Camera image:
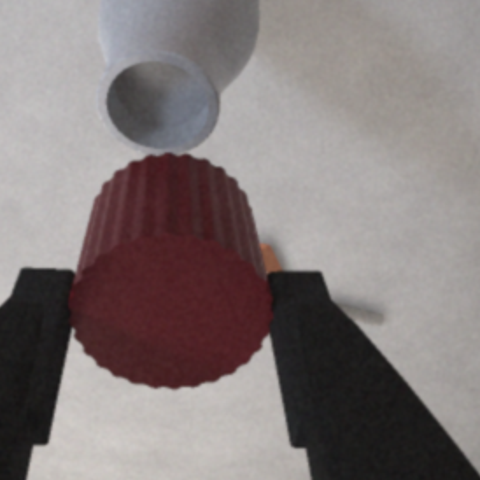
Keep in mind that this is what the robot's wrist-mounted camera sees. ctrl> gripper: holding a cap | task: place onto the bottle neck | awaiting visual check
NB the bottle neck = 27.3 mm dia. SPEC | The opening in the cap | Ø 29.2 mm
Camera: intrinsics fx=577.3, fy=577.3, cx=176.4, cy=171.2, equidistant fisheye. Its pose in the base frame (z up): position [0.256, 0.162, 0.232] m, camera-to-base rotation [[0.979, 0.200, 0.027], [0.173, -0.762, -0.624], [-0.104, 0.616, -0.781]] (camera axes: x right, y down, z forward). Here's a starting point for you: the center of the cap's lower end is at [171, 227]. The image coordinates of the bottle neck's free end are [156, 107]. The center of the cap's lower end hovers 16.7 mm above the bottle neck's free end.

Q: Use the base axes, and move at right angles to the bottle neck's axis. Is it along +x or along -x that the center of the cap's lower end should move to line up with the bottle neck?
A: -x

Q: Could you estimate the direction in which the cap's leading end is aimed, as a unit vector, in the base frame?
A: [-0.07, -0.23, -0.97]
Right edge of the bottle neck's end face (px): [215, 118]
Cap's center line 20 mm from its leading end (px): [171, 283]

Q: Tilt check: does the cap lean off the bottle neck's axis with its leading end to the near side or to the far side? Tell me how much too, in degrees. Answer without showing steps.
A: 13° to the far side

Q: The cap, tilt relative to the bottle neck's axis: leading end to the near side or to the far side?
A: Far side

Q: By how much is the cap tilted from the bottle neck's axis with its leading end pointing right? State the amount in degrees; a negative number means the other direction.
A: -4

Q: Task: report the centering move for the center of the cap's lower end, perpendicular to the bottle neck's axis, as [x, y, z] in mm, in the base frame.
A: [-8.3, 18.3, 0.0]
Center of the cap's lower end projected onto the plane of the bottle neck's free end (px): [179, 178]
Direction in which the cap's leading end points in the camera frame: [0.00, -0.44, 0.90]

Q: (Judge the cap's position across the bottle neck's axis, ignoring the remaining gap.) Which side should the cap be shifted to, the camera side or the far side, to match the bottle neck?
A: The camera side, 18.3 mm.

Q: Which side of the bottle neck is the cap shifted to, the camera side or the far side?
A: The far side, 18.3 mm.
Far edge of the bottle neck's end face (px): [148, 154]
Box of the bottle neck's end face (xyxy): [98, 53, 216, 155]
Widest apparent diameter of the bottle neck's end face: 120 px
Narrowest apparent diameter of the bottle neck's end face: 101 px
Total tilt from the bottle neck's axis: 14°
